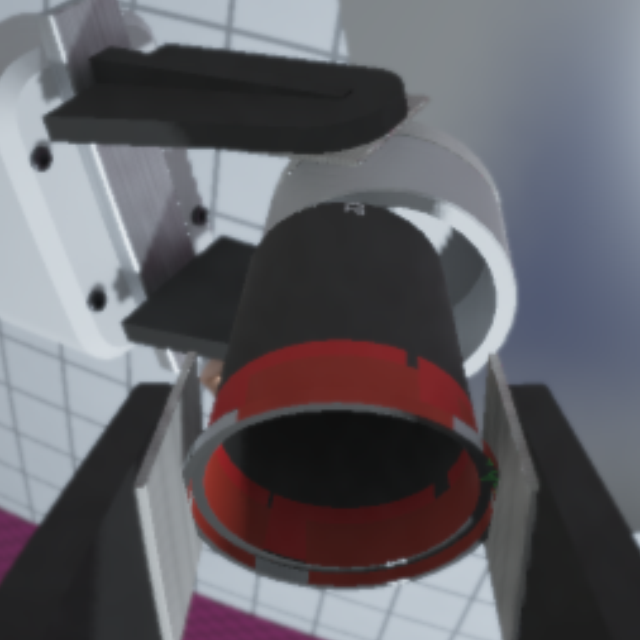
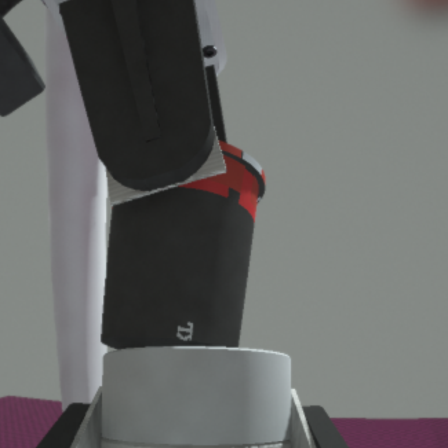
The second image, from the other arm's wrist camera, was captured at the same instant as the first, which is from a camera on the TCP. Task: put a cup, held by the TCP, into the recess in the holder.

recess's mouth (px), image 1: (382,305)
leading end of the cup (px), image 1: (346,283)
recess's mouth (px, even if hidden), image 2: (196,358)
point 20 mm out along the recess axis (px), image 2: (198,268)
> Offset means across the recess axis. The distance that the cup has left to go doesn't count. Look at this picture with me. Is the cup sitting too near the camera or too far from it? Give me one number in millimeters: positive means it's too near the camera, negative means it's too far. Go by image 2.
+4.1 mm
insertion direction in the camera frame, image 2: [-0.01, 0.98, -0.20]
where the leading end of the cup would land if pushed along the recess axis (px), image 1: (346,278)
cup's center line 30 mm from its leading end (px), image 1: (342,442)
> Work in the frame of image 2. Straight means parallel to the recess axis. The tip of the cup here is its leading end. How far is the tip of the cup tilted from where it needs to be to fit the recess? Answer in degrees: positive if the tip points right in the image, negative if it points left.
-4°
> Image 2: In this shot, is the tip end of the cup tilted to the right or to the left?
It's tilted to the left.
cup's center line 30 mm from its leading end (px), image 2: (183,216)
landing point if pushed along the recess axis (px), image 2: (168,355)
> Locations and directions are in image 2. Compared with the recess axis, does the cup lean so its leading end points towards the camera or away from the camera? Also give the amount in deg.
towards, 1°
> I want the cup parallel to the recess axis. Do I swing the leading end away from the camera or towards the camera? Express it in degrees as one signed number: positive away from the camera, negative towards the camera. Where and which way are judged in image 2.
1
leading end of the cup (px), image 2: (168,349)
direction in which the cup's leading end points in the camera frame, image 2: [-0.08, 0.97, -0.23]
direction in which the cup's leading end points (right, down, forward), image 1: [-0.02, -0.57, 0.82]
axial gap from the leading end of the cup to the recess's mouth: 1.3 mm
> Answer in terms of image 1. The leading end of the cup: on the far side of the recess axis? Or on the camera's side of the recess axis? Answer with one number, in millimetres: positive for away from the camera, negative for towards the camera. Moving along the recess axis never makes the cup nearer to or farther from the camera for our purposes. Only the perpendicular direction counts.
-4.6
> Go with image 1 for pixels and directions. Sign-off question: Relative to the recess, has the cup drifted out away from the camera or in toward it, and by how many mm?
In toward the camera, 4.6 mm
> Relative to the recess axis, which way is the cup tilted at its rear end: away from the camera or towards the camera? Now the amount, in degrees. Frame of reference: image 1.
away, 4°
